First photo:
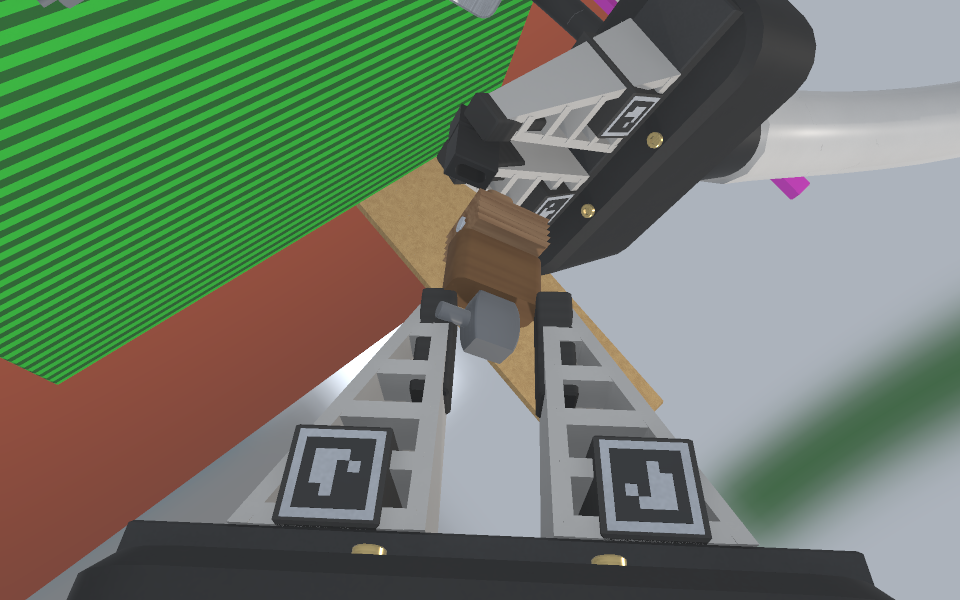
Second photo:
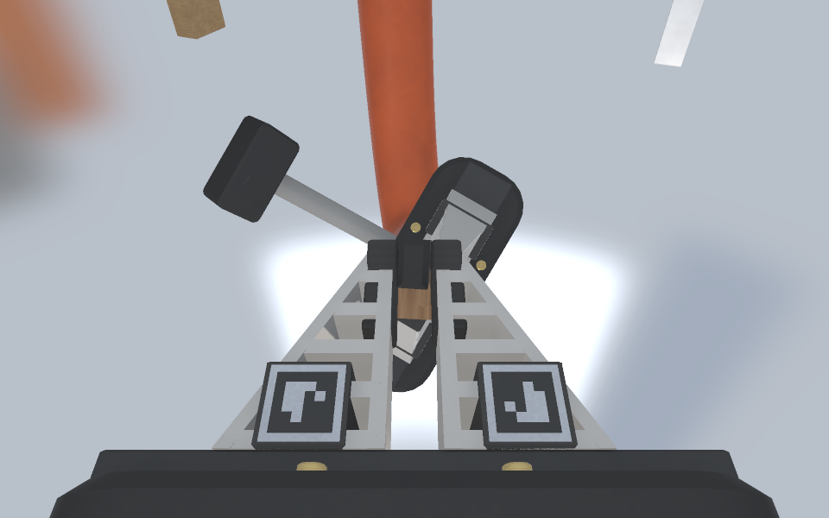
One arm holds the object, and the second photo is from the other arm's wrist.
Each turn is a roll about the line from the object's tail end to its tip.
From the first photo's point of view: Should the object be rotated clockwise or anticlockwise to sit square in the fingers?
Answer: Anticlockwise
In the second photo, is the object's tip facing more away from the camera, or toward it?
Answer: Toward
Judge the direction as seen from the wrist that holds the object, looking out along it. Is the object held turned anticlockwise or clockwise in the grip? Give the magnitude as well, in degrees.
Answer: 28 deg clockwise
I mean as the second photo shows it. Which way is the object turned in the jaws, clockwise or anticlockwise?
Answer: Anticlockwise
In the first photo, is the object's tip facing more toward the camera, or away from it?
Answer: Away
